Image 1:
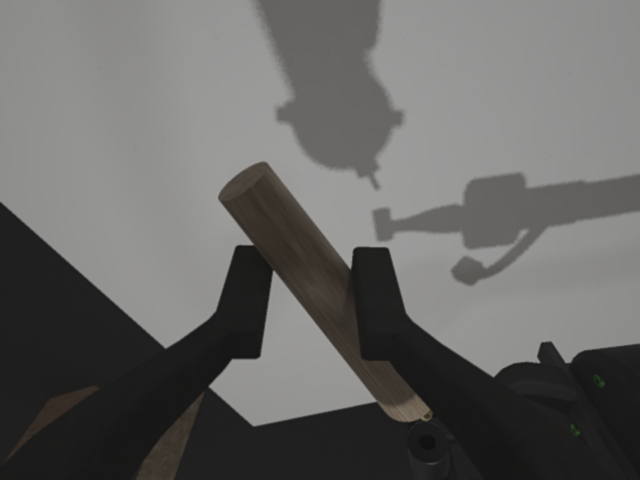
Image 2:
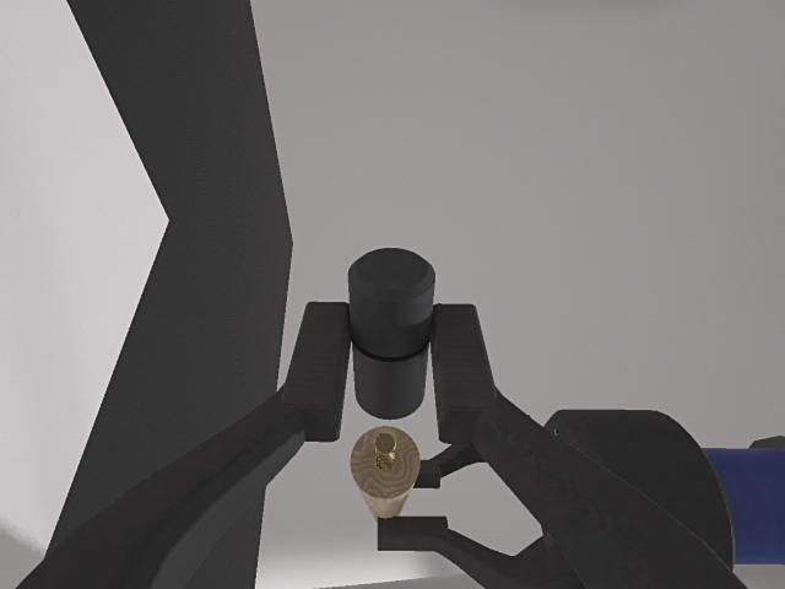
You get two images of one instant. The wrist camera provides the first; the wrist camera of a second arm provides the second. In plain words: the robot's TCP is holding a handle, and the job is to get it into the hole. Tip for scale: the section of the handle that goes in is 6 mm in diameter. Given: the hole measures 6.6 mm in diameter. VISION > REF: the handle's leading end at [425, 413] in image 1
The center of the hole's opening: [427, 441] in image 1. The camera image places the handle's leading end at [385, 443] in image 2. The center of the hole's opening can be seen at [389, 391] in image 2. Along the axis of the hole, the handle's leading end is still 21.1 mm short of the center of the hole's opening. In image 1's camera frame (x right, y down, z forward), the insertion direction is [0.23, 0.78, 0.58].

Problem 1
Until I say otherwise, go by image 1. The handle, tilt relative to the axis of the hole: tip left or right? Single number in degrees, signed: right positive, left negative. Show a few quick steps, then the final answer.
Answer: Tip at [425, 413]
50 mm back along its center line: [368, 341]
If it were straight, that would be at [415, 329]
The difference has a component of 47.7 px left
At about 3.33 px/mm, that's 47.7 / 3.33 = 14.3 mm
Its back end leans asin(14.3 / 50) = 17° that way, so its tip points right
Final answer: 17
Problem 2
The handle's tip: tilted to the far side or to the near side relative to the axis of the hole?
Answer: Far side
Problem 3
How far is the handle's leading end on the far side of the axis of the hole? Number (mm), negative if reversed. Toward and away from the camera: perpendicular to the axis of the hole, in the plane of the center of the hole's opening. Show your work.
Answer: Image 1: tip at [425, 413], hole at [427, 441]
Image 2: tip at [385, 443], hole at [389, 391]
Let g be the gap along the axis, d the offset away from image 1's camera, and s the offset to the right in image 1
s ≈ 0.5 mm
In image 1 it looks 9.4 mm out along the axis: 0.4 g + 0.92 d = 9.4
In image 2 it looks 13.7 mm out along the axis: 0.63 g + 0.1 d + 0.77 s = 13.7
Solving: g = 21.0 mm, d = 1.1 mm
Final answer: 1.1
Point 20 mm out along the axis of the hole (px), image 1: [424, 417]
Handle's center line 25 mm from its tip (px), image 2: [385, 466]
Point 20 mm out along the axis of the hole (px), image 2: [389, 439]
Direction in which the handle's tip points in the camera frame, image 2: [0.01, -0.57, -0.82]
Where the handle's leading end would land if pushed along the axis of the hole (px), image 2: [385, 393]
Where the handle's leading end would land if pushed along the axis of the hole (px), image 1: [428, 438]
